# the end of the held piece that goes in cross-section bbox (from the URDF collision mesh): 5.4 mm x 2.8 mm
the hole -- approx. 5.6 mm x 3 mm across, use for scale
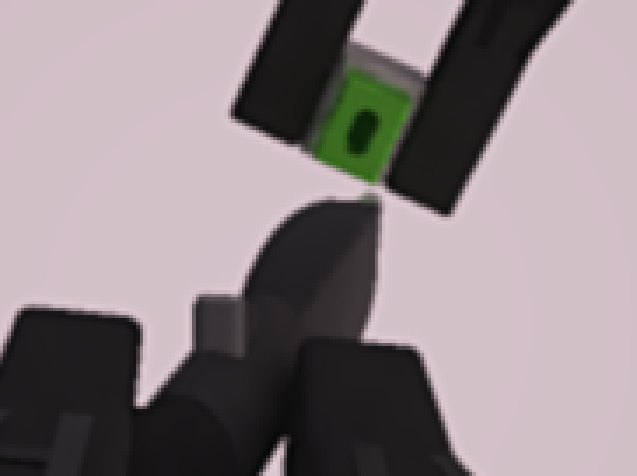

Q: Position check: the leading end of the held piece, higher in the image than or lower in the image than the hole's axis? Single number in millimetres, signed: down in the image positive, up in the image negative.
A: 6.8
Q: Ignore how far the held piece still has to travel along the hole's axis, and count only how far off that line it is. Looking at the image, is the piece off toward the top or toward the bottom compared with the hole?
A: It's off toward the bottom of the image.
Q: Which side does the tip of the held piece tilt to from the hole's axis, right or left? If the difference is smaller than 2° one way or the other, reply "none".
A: right
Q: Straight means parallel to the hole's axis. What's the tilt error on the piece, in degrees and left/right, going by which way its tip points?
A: 9° right
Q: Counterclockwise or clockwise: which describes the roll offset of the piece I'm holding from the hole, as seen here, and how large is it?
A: Counterclockwise, 21°.
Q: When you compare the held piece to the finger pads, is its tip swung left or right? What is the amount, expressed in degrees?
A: 14° right
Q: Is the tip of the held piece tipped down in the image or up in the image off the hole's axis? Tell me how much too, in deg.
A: 1° up
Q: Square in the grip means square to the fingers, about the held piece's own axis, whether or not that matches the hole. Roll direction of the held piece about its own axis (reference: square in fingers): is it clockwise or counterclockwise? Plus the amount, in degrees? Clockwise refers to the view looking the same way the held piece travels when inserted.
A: 5° counterclockwise
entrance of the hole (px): (361, 132)
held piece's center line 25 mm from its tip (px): (325, 275)
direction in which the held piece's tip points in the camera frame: [0.21, -0.29, 0.93]
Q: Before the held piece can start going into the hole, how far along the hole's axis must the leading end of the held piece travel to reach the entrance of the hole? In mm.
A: Hard to tell when looking along the axis: about 0 to 17 mm. A side view would settle it.
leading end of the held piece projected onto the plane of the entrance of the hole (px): (369, 191)
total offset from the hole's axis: 6.9 mm
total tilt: 10°
